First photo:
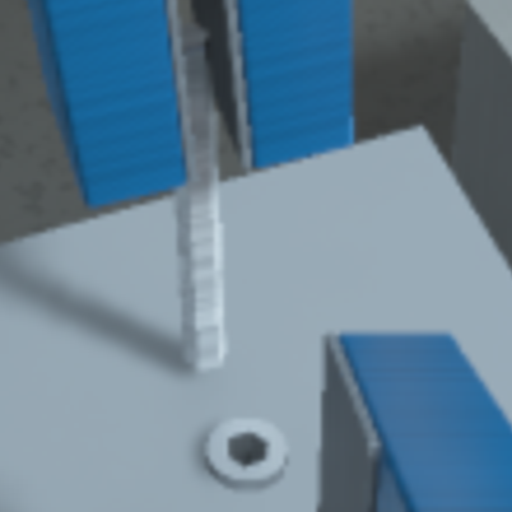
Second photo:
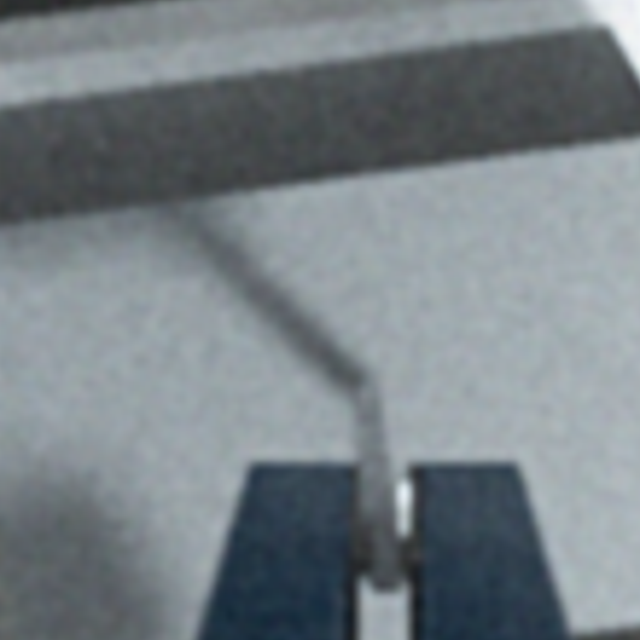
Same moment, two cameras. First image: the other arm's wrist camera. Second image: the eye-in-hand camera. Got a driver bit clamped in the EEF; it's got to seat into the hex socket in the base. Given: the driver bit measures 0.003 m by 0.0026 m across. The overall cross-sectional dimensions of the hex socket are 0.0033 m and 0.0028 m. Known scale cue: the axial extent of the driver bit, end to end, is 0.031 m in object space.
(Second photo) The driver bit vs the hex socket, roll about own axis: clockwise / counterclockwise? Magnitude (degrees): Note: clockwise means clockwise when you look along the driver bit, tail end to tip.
Unclear from this view: somewhere between 26 degrees clockwise and 5 degrees counterclockwise. I'd look again from closer, or from another side.

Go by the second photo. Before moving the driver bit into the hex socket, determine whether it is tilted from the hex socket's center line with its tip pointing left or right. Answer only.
right

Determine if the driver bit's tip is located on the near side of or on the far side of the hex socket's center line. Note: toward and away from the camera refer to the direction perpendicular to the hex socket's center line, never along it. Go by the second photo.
near side
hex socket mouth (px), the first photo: [247, 448]
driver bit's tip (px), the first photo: [204, 357]
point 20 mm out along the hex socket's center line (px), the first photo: [252, 254]
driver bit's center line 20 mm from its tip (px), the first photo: [194, 159]
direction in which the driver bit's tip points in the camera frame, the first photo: [0.10, 0.65, 0.75]
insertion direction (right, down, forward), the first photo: [0.06, 0.65, 0.76]
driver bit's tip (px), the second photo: [371, 403]
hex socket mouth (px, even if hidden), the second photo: [382, 510]
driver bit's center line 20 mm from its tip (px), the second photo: [380, 508]
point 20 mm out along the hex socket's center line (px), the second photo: [402, 628]
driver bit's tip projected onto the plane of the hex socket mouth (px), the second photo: [370, 402]
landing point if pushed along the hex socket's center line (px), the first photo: [204, 358]

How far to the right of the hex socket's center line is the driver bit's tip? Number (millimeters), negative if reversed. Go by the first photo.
-3.1

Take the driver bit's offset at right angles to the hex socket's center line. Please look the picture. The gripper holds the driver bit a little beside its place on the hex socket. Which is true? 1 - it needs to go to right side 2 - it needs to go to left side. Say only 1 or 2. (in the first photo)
1
